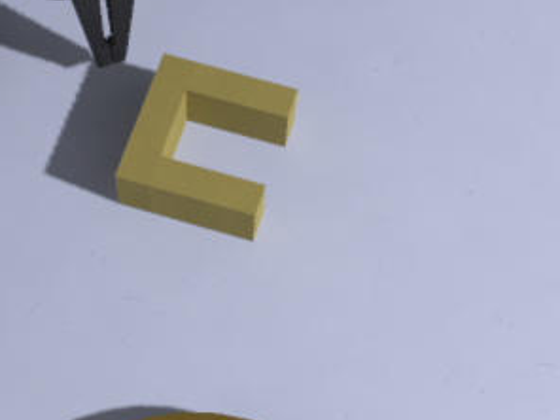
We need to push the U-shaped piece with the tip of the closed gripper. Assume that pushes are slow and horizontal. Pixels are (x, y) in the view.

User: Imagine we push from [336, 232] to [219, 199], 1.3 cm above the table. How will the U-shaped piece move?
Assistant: It slides, and turns clockwise by about 20° (seen from above).
